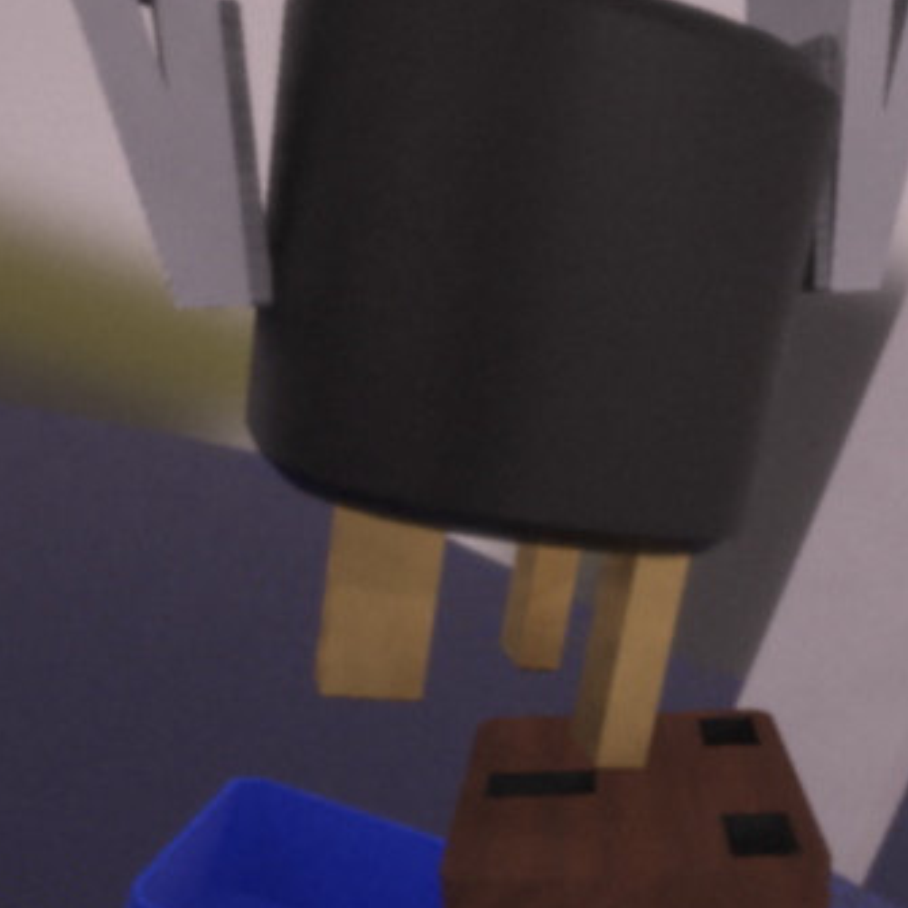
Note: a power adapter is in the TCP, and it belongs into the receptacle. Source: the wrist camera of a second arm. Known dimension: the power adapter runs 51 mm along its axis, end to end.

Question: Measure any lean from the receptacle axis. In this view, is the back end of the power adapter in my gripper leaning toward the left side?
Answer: No
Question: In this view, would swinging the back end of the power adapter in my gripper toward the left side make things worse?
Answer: No
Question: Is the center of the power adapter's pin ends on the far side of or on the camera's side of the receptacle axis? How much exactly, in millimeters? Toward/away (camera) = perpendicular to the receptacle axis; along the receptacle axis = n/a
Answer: 3 mm to the far side
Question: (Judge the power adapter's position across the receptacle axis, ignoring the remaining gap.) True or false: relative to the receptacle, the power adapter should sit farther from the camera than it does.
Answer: False
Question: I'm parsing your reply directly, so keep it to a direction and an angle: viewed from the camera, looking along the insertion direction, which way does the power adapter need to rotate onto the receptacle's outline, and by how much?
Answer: clockwise 20°
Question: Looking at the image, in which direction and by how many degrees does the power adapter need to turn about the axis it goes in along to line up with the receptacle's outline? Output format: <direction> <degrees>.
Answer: clockwise 20
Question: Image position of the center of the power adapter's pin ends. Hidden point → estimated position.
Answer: (456, 698)
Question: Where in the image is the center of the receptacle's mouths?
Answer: (630, 780)
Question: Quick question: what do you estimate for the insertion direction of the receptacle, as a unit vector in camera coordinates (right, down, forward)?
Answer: [0.02, 0.95, 0.30]
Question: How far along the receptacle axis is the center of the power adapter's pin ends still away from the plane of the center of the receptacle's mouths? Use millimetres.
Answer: 7 mm
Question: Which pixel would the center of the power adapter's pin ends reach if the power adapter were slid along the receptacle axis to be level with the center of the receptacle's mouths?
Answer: (462, 776)
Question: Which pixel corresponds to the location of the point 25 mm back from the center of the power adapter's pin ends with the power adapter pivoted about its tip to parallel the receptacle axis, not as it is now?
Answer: (434, 394)
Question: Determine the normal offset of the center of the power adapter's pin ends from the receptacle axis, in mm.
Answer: 15
